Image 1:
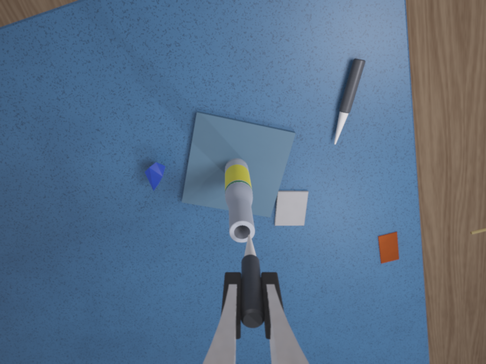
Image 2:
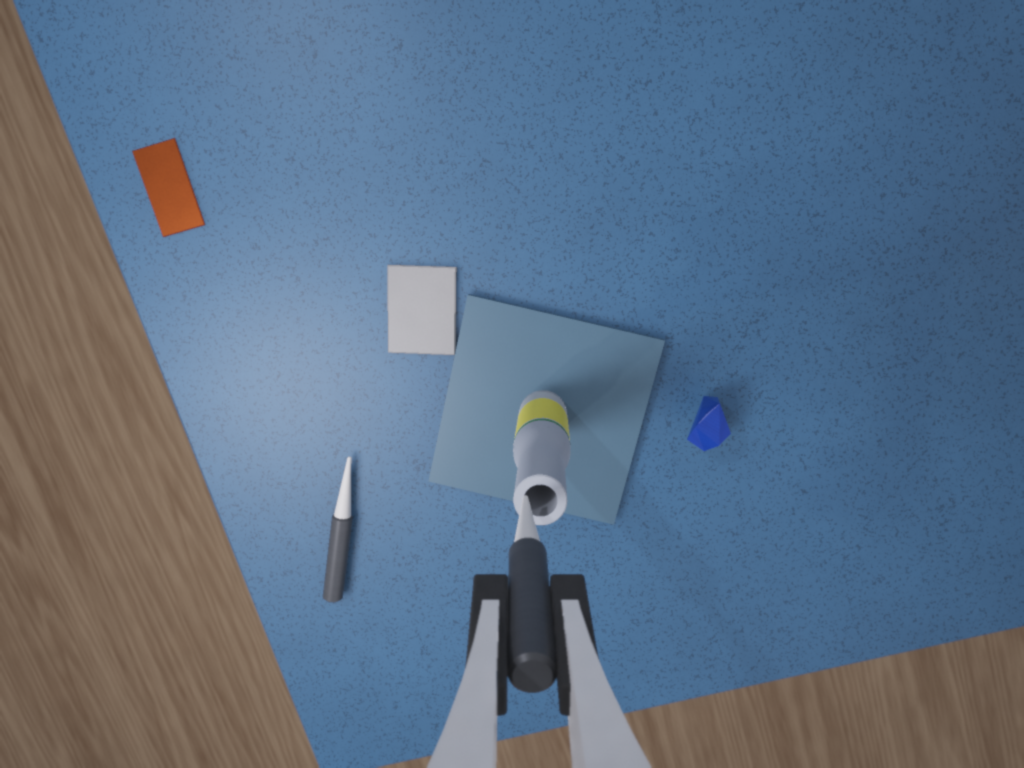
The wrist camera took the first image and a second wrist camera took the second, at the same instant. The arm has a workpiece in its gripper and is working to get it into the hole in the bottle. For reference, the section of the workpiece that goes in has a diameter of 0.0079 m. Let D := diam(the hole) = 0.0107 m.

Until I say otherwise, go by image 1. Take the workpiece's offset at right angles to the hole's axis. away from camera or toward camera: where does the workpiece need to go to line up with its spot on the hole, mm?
toward camera, 2 mm
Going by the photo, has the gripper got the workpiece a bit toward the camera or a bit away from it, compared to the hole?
A bit away from the camera, 2 mm.
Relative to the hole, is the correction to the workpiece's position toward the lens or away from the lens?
Toward the lens
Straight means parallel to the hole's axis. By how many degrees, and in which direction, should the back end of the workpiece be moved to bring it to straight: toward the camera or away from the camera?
7°, away from the camera
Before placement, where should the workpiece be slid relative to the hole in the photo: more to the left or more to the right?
It should be slid more to the left.
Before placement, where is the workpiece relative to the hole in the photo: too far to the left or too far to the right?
It's too far to the right.
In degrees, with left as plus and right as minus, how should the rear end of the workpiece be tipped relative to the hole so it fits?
-2°
